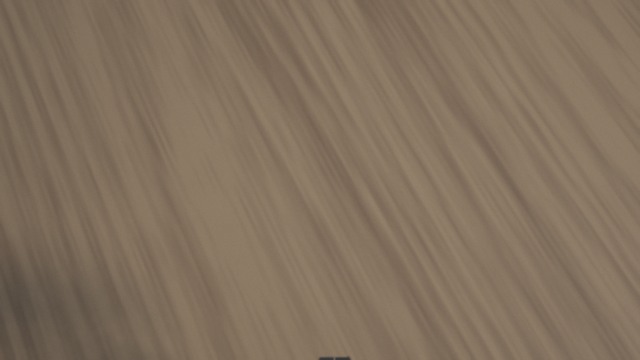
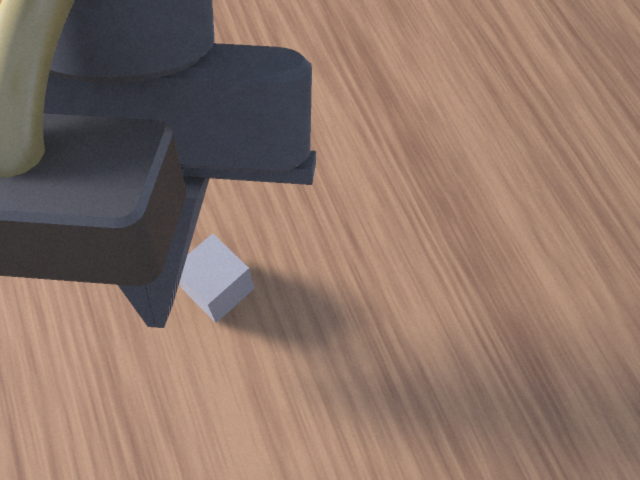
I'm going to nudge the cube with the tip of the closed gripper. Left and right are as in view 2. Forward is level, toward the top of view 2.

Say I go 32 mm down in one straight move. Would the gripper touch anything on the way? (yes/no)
yes
